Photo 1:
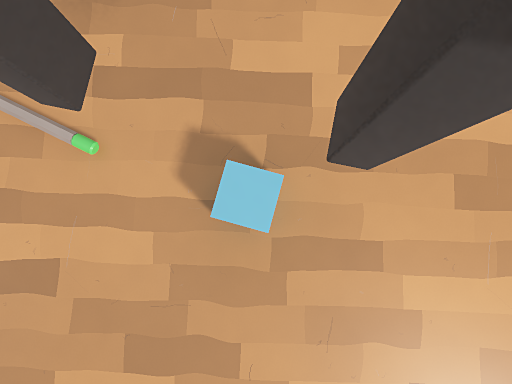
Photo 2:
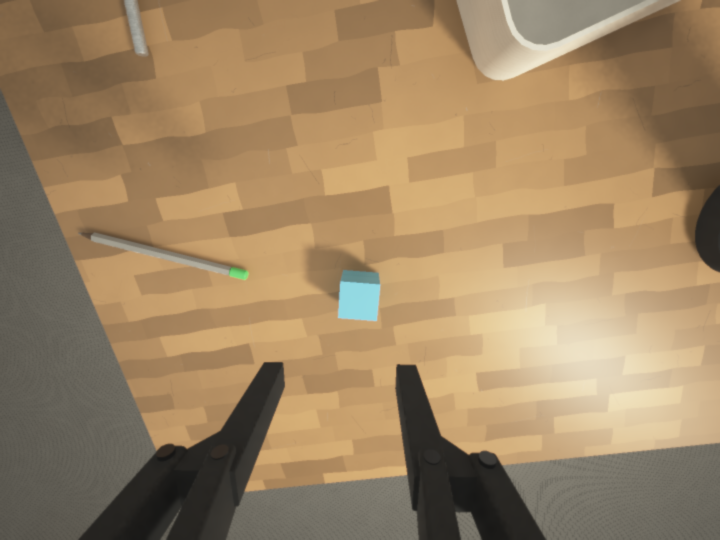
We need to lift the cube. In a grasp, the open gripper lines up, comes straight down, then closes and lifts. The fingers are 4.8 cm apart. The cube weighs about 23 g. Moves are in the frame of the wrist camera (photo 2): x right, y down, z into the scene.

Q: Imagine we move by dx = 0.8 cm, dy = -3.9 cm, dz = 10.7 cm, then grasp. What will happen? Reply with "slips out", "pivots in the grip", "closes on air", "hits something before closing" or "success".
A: success
